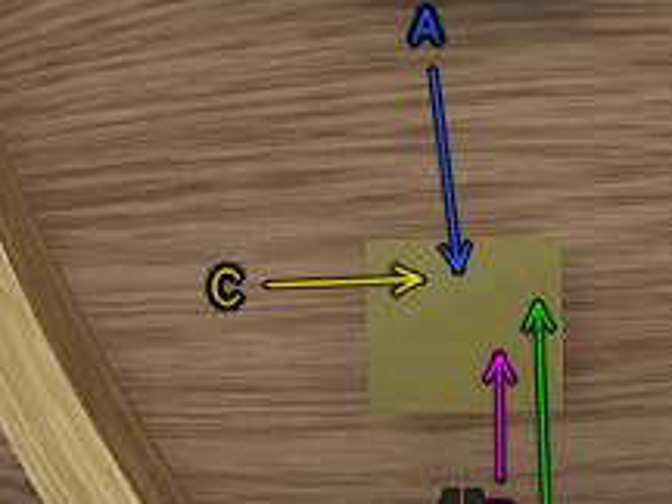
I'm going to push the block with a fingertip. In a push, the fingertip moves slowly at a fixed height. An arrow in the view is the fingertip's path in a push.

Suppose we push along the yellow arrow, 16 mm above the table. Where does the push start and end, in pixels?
From [267, 285] to [419, 279]

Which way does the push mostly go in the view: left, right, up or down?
right

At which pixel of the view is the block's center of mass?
[465, 321]

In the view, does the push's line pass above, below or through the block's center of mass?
Above it

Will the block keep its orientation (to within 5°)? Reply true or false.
false
